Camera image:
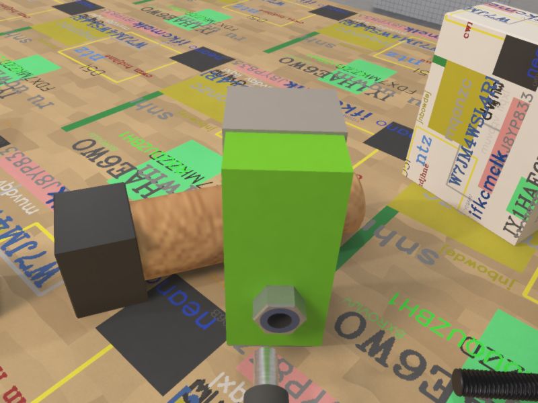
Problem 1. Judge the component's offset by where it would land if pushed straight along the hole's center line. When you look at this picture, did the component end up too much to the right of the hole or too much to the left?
left
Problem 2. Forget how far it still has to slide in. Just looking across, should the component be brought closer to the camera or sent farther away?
closer
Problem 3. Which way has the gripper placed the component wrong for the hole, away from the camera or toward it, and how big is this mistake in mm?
Away from the camera, 1.9 mm.
